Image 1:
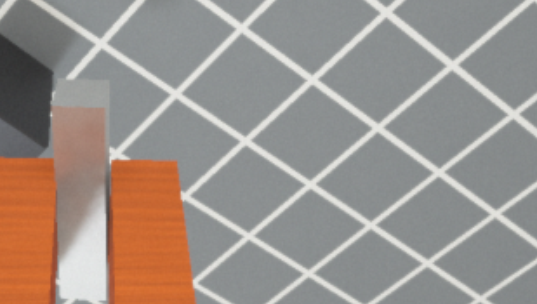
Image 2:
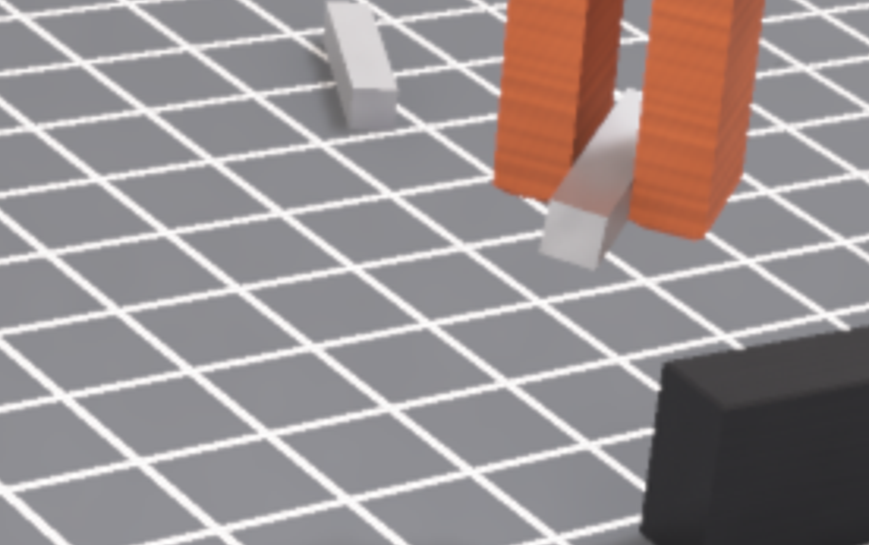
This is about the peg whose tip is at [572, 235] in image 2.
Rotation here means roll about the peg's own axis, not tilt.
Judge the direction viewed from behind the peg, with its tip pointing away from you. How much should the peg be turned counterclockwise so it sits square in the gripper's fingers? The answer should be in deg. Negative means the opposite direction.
-5
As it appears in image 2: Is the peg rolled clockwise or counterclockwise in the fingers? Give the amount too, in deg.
5° clockwise
